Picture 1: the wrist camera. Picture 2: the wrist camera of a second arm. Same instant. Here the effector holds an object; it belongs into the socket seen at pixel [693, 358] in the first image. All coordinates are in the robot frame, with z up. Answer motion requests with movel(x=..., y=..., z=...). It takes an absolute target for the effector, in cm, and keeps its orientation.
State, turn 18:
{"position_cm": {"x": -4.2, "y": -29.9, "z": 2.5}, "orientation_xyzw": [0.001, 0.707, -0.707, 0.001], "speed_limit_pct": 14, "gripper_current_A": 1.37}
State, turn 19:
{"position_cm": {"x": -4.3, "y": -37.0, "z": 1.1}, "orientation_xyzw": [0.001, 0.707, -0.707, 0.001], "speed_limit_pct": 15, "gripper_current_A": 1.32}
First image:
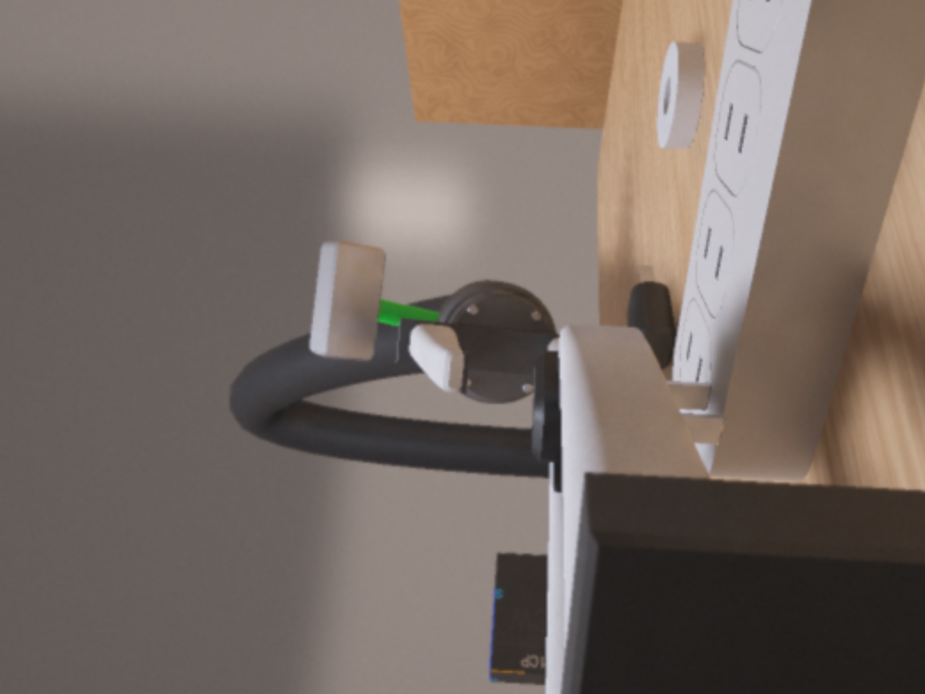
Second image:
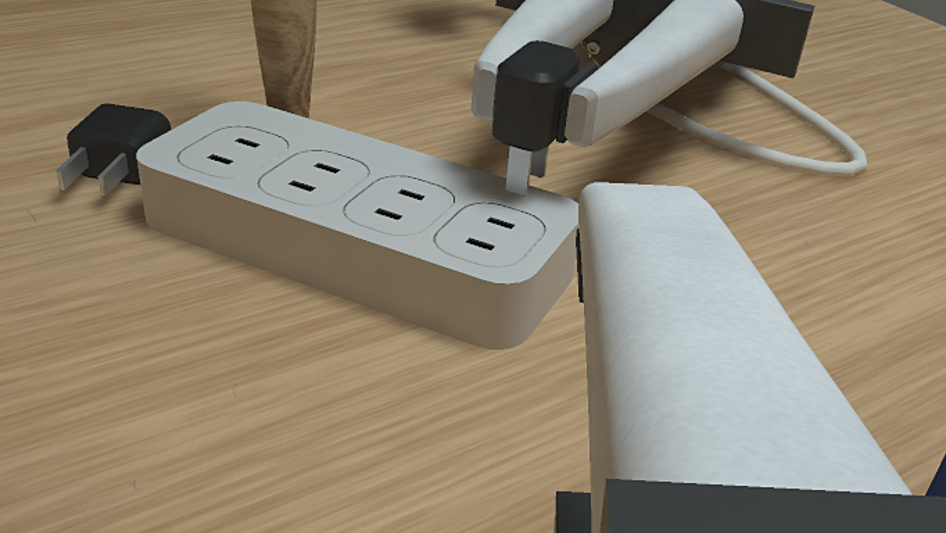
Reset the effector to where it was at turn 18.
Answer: movel(x=-4.2, y=-29.9, z=2.5)
